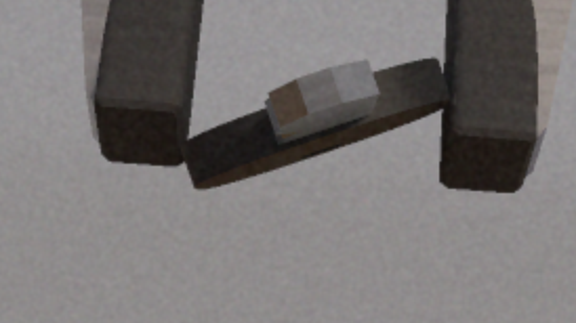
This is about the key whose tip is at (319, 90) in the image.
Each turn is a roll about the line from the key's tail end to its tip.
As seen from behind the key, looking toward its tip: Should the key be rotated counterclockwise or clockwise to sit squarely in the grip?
Counterclockwise

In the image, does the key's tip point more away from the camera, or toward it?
Toward

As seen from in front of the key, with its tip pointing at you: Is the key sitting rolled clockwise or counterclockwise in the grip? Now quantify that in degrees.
Counterclockwise, 23 degrees
